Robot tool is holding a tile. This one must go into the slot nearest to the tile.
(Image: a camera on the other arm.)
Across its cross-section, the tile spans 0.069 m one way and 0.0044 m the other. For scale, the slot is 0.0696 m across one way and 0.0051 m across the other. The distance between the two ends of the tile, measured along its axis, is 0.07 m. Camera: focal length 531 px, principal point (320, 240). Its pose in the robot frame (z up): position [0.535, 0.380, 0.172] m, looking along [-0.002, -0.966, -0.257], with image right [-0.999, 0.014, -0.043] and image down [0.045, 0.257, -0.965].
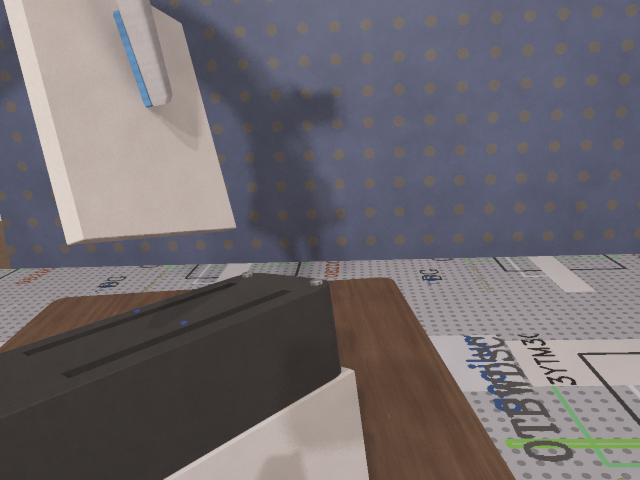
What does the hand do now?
Tilt the tile's back end 4° to the right and 13° nearer to the camera, pivoting on its leading end. Roll it 28° clockwise, as seen from its back end. Shift the tile 1.7 mm to the right and 1.1 mm nearer to the camera. Then guide it straight in.
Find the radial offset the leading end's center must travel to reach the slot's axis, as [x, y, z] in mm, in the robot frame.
[-1.9, 0.6, 0.2]
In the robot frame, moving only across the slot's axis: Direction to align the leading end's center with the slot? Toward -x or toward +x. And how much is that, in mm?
-x, 1.9 mm
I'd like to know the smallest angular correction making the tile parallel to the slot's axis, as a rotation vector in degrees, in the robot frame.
[-11, -8, 0]
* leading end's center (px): (171, 234)
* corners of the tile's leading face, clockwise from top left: (67, 245), (84, 239), (236, 227), (224, 231)
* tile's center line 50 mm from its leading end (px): (123, 55)
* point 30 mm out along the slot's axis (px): (174, 218)
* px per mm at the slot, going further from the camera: 1.0
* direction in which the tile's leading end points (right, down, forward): [0.26, 0.96, -0.03]
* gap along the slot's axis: 25.8 mm
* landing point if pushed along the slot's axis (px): (188, 326)
